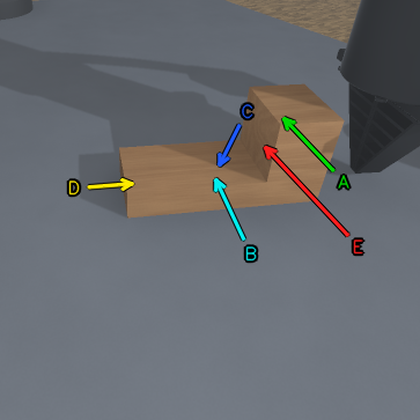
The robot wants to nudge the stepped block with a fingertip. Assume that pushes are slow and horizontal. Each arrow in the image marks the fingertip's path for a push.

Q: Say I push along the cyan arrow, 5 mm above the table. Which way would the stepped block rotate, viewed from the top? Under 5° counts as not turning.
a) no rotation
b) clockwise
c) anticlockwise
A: b
